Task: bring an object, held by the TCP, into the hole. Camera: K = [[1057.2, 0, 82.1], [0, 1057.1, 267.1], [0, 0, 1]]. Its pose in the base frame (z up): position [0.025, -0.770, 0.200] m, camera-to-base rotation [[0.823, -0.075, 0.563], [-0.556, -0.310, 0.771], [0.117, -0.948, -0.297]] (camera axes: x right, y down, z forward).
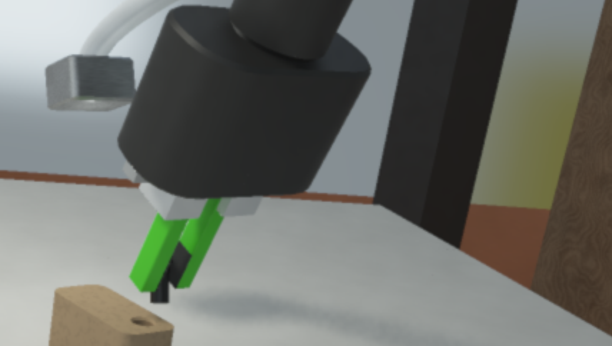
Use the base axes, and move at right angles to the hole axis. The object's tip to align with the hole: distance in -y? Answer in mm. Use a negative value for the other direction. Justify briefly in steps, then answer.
Move right ≈ -6.5 mm, along [0.76, -0.65, 0.00]
Move away from the camera ≈ -10.8 mm, along [0.65, 0.76, 0.00]
y: -6.5 × -0.65 + -10.8 × 0.76 = -4.0 mm
Final answer: 4.0
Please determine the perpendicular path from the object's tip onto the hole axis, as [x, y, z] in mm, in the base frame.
[-11.9, -4.0, 0.0]
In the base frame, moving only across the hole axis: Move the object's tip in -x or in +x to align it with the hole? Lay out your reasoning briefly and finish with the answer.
Move right ≈ -6.5 mm, along [0.76, -0.65, 0.00]
Move away from the camera ≈ -10.8 mm, along [0.65, 0.76, 0.00]
x: -6.5 × 0.76 + -10.8 × 0.65 = -12.0 mm
Final answer: -x
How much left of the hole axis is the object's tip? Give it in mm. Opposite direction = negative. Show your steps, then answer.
Tip at [159, 302], hole at [143, 321]
Gap along the axis ≈ 6.9 mm
Pushed straight in, it lands at [157, 316]
Its miss has a component of 13.6 px right
Scale that way ≈ 2.09 px/mm
Offset = 13.6 / 2.09 = 6.5 mm
Final answer: -6.5
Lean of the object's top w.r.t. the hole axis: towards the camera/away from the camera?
away
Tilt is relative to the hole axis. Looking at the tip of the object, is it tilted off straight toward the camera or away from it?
Toward
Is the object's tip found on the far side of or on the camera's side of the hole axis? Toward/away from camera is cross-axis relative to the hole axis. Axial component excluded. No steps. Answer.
far side
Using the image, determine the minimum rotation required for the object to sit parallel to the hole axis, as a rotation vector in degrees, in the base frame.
[15, -3, 0]
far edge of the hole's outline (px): [143, 318]
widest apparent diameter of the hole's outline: 21 px
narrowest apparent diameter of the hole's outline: 7 px
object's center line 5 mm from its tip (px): [159, 292]
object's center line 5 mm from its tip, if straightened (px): [161, 293]
